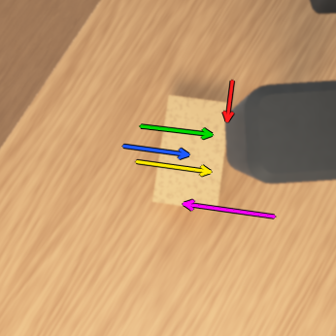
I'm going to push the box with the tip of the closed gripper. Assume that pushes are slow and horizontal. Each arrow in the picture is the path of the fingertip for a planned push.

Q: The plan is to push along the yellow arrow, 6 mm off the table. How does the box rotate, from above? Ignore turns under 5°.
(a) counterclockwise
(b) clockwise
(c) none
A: a
